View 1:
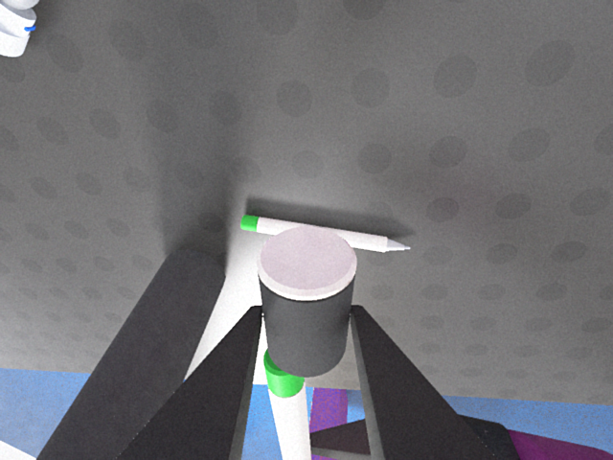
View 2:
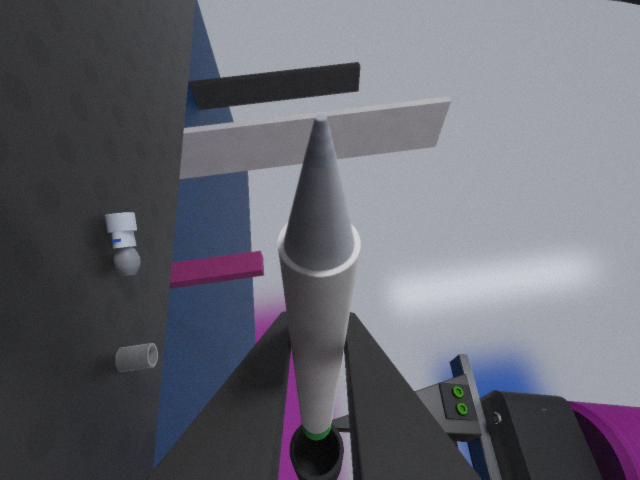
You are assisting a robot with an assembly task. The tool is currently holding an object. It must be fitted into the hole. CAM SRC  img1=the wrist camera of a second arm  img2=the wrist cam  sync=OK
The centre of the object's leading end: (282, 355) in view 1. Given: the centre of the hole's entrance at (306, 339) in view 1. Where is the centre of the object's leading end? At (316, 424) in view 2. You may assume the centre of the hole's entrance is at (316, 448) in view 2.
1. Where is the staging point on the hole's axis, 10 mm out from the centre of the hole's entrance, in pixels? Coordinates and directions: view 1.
(306, 358)
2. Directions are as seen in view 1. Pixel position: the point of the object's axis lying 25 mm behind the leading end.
(288, 397)
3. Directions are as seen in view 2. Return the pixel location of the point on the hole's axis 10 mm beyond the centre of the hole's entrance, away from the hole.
(316, 443)
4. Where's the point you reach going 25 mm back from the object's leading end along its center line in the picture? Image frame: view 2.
(316, 408)
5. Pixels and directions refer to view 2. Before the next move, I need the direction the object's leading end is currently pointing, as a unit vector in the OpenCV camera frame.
[-0.01, 0.63, 0.78]
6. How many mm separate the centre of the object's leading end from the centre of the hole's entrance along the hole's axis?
8 mm
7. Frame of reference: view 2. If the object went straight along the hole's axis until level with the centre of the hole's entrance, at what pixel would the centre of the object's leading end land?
(316, 429)
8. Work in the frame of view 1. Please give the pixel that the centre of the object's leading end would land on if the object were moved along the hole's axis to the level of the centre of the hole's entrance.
(281, 339)
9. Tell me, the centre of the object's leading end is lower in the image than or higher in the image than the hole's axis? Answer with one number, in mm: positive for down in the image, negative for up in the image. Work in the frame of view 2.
-7
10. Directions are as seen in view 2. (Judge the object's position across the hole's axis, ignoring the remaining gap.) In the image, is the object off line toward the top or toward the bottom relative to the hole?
Toward the top
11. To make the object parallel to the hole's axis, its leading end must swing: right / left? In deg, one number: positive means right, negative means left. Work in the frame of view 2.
2
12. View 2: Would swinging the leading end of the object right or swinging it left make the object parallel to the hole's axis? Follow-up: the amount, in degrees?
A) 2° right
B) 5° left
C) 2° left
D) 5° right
A
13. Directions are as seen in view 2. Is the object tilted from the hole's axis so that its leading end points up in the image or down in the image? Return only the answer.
up
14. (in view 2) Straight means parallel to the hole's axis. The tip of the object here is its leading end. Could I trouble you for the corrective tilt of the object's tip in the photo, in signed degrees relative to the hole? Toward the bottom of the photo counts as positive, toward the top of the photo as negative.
+2°
